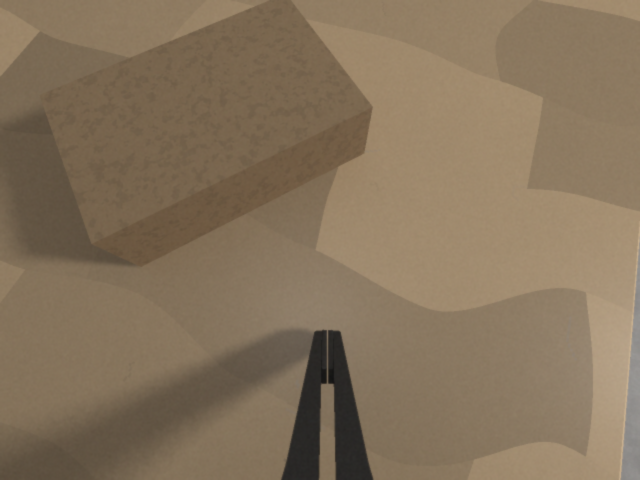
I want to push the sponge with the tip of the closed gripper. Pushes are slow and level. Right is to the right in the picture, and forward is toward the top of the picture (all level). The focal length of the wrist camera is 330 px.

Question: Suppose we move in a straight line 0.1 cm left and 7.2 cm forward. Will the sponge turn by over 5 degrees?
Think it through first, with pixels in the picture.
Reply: The push goes from [327, 337] to [322, 139].
In the picture, it goes mostly up.
The center of mass is at [215, 126]. Projected to the push's height, it's at [222, 141].
The push's line passes right of the center of mass.
Pushing up, right of the center of mass, turns it counterclockwise.
Answer: Yes

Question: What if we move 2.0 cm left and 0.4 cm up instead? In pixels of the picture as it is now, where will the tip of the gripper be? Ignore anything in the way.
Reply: [260, 336]

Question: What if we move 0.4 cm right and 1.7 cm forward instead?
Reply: [339, 283]
